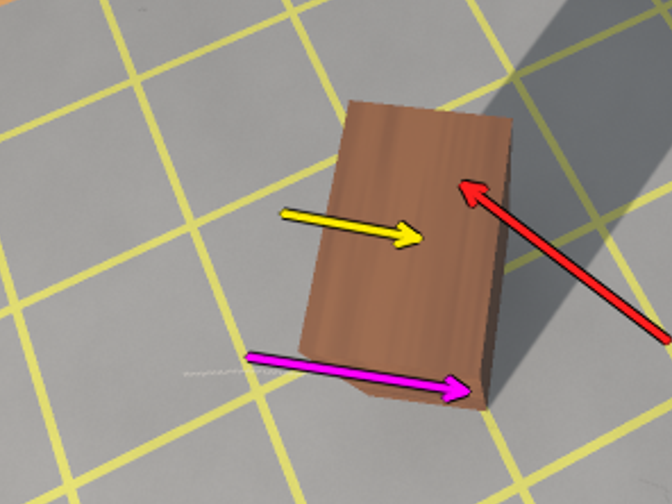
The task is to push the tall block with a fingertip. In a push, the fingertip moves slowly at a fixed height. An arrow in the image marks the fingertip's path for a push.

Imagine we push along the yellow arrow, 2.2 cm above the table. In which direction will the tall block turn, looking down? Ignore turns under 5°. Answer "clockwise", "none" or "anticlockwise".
clockwise
